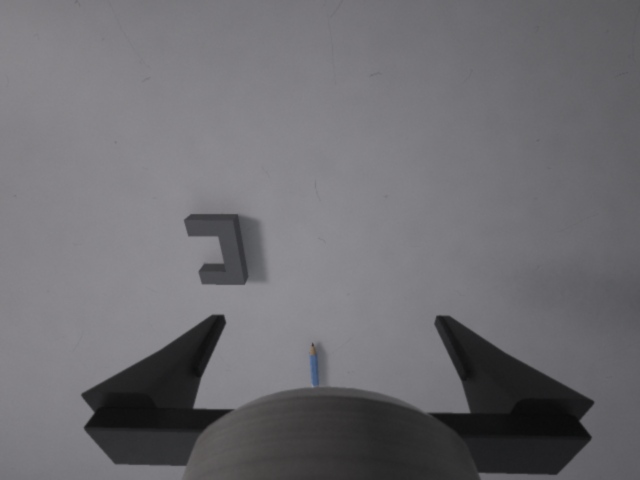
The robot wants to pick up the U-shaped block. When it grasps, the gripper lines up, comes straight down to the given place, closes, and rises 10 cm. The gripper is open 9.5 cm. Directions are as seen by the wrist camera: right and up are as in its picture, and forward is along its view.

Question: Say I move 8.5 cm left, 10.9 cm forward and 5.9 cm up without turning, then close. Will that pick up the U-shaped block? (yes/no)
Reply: no

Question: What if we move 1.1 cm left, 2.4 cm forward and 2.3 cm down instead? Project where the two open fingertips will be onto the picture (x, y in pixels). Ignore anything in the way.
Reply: (220, 346) and (393, 348)

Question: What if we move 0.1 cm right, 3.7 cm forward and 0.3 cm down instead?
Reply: (249, 305) and (407, 305)

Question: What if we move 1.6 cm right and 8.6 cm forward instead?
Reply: (286, 285) and (406, 285)

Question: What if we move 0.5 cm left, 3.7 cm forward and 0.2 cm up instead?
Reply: (239, 296) and (397, 296)

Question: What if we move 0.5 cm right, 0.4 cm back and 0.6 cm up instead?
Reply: (233, 308) and (450, 308)

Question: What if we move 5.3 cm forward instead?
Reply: (255, 293) and (398, 294)

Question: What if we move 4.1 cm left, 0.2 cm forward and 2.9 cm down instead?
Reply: (139, 379) and (343, 382)

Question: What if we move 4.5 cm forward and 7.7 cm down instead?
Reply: (251, 417) and (402, 420)
